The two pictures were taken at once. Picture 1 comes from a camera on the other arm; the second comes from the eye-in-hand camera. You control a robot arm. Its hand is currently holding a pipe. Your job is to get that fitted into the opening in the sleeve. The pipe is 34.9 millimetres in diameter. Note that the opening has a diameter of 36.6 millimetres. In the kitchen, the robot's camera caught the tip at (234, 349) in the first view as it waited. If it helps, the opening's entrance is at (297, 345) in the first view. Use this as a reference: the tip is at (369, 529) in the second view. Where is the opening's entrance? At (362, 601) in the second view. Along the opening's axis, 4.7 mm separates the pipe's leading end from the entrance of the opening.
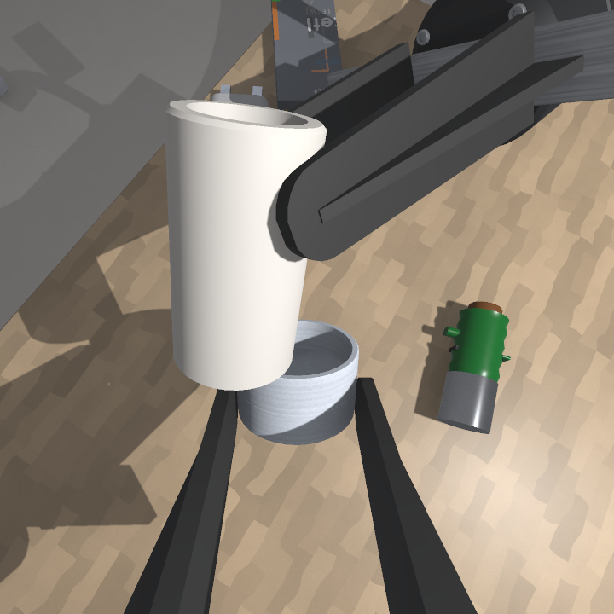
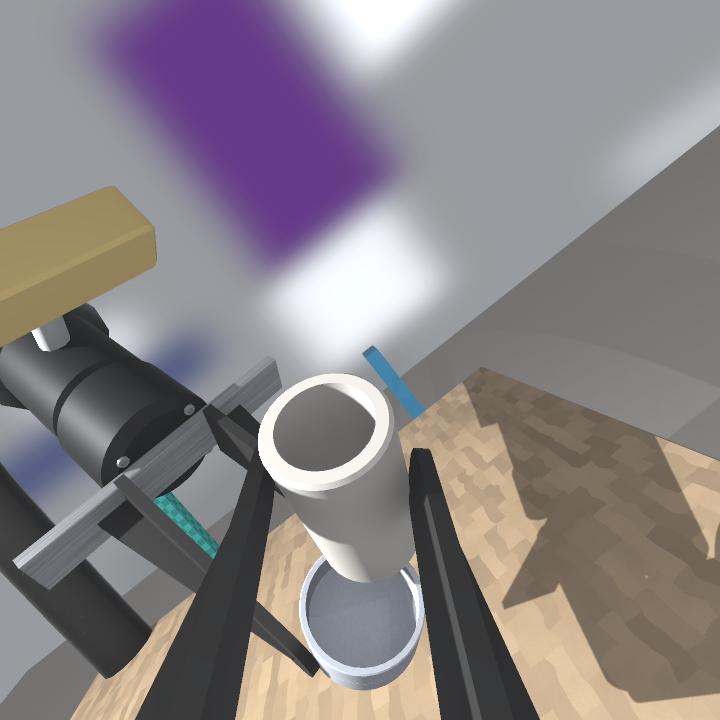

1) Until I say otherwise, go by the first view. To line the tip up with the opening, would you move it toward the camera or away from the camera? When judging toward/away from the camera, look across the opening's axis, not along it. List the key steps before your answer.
The first view: tip at (234, 349), opening at (297, 345)
The second view: tip at (369, 529), opening at (362, 601)
Let g be the gap along the axis, d the offset away from the first view's camera, and s the offset to the right in the first view
s ≈ -19.5 mm
In the first view it looks -1.5 mm out along the axis: 0.88 g + 0.48 d + 0.04 s = -1.5
In the second view it looks 3.3 mm across the axis (right is positive): 0.81 d - 0.59 s = 3.3
Solving: g = 4.7 mm, d = -10.1 mm
=> Away
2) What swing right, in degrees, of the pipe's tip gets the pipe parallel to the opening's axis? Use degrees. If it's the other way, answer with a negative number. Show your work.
Tip at (234, 349)
50 mm back along its center line: (244, 181)
If it were straight, that would be at (223, 174)
The difference has a component of 22.5 px right
At about 4.17 px/mm, that's 22.5 / 4.17 = 5.4 mm
Its rear end leans asin(5.4 / 50) = 6° that way, so its tip points left
=> 6
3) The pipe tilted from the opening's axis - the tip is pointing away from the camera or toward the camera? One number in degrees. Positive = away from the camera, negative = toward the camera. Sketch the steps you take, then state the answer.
If it were straight, the pipe would be seen about 61° from end-on
It's seen about 52° from end-on
Its rear end leans 61 - 52 = 9° toward the camera, so its tip points away from the camera
=> 9
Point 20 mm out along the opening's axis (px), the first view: (297, 288)
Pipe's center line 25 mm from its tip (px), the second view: (355, 496)
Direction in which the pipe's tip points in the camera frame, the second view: [0.19, 0.66, 0.73]
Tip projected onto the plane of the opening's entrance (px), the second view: (369, 535)
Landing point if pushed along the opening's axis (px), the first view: (235, 363)
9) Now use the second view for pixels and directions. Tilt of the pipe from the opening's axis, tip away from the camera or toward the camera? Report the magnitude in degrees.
1° away
